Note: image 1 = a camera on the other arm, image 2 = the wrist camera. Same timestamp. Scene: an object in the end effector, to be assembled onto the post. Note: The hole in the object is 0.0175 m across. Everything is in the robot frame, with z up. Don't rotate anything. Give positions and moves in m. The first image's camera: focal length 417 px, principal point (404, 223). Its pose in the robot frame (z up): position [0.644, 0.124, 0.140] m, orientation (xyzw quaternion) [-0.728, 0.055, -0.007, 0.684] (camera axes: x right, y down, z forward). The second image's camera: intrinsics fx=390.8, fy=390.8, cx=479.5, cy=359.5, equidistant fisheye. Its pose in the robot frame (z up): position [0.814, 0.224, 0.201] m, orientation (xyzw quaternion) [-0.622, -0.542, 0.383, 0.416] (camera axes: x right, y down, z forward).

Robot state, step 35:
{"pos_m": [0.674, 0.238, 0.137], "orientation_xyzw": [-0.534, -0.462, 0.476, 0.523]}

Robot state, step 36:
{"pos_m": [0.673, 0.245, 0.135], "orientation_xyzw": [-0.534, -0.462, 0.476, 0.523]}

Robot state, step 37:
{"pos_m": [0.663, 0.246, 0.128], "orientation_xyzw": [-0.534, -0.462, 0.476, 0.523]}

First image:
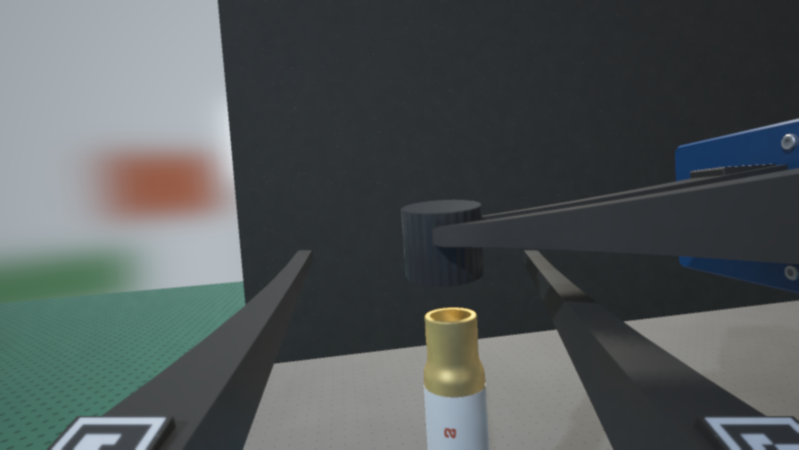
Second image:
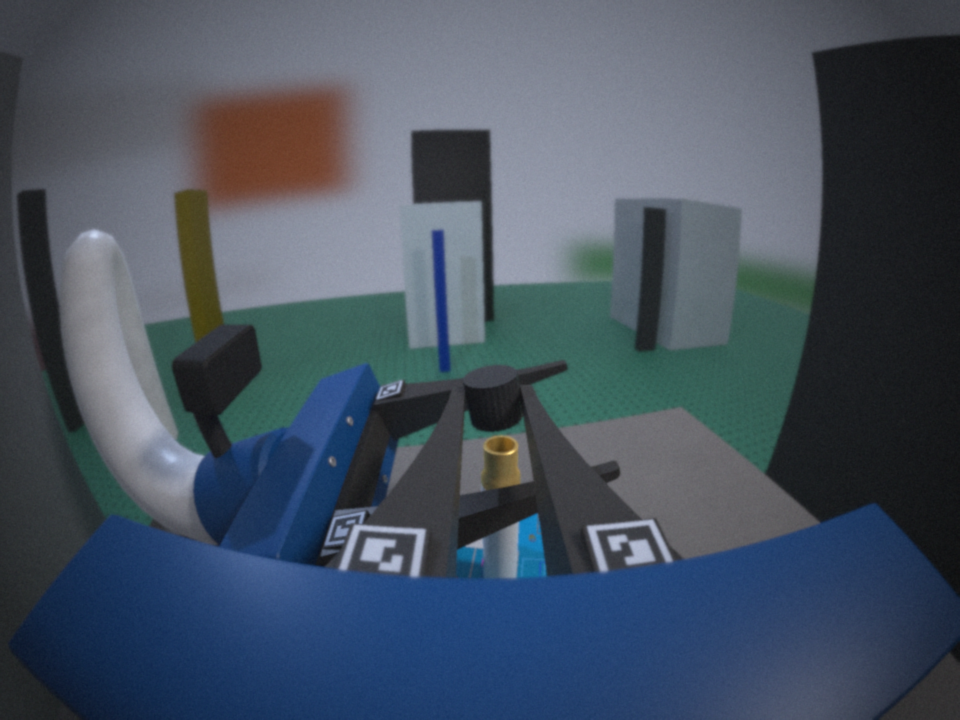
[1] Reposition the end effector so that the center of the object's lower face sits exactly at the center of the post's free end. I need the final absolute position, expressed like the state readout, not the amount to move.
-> [0.664, 0.248, 0.115]
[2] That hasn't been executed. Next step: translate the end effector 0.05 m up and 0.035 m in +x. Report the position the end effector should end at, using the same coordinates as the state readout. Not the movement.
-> [0.698, 0.246, 0.178]
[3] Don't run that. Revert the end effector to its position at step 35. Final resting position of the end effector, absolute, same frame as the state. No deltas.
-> [0.674, 0.238, 0.137]
